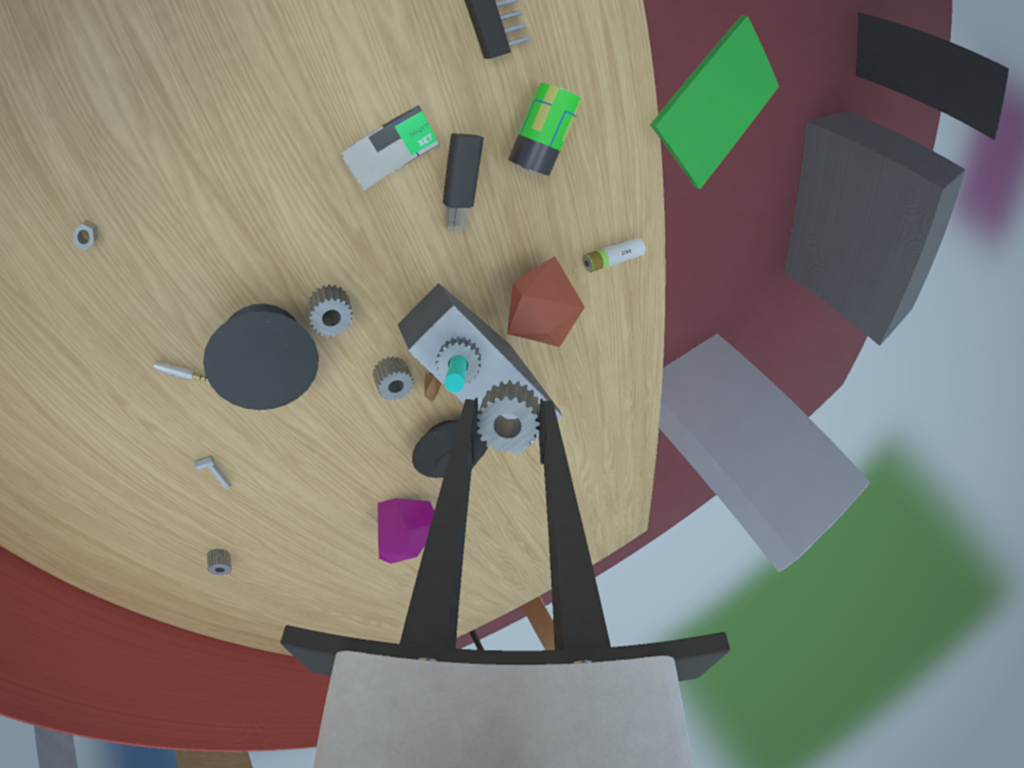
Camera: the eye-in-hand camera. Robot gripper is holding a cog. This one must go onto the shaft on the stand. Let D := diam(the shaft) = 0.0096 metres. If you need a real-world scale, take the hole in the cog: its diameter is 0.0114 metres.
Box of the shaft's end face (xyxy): [444, 373, 464, 392]
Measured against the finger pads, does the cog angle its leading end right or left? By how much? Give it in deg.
Right, 4 degrees
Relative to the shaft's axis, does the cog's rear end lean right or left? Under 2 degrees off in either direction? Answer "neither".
Left
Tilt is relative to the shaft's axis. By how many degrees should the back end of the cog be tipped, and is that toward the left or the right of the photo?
8°, toward the right.
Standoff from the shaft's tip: 23 mm
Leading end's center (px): [511, 407]
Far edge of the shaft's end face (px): [454, 392]
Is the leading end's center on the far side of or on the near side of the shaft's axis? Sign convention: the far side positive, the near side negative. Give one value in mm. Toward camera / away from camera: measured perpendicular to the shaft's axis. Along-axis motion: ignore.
4
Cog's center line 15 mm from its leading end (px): [508, 423]
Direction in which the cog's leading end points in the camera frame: [0.08, -0.37, 0.93]
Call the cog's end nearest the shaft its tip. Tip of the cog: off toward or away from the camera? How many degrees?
Toward, 4°
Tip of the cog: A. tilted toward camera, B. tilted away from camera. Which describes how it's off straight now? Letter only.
A
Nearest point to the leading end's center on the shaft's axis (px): [451, 399]
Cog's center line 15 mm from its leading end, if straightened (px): [513, 420]
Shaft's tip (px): [454, 383]
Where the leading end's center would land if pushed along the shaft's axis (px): [507, 390]
